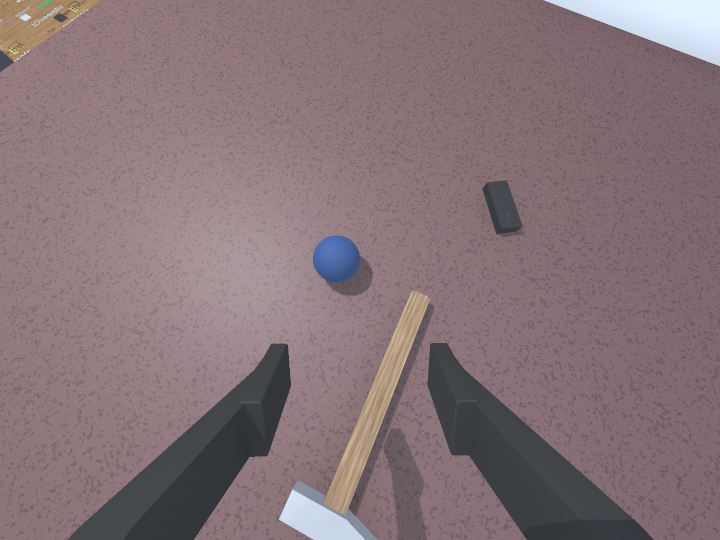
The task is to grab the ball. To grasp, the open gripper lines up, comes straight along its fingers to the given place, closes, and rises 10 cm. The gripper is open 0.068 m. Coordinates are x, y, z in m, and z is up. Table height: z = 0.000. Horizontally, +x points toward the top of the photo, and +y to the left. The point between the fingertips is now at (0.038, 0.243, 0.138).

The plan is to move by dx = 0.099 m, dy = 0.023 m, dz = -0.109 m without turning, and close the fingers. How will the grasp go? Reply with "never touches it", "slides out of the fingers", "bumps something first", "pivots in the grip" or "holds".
holds

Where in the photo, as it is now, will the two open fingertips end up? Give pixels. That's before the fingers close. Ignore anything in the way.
(299, 257) and (371, 257)

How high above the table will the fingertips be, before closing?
0.029 m

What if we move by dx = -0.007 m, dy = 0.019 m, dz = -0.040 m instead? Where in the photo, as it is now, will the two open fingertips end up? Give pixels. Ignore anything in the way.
(272, 378) and (384, 377)

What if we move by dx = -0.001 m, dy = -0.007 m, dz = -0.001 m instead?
(303, 368) and (442, 367)

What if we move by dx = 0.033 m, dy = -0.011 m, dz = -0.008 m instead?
(318, 303) and (441, 303)

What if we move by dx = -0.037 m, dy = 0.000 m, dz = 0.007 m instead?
(279, 456) and (438, 455)
